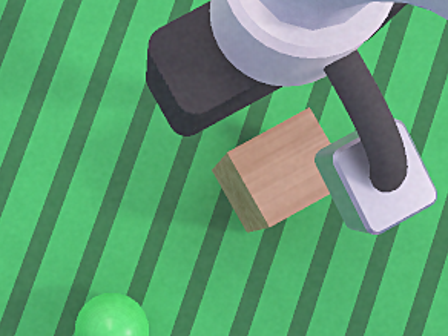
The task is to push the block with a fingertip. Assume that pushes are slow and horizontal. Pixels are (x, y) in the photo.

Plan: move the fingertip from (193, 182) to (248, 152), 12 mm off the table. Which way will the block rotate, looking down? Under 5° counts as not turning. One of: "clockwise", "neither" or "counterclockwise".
clockwise
